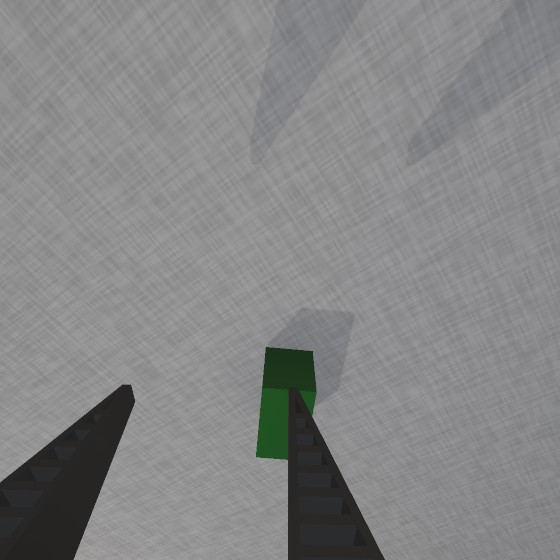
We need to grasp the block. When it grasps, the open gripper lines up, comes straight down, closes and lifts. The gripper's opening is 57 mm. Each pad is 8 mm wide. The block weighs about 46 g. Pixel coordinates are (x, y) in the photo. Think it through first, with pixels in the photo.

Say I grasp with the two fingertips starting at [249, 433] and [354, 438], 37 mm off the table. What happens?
Way in: clear.
Between the pads: nothing. They close 3 mm short of it.
Answer: The fingers miss it, and close on air.
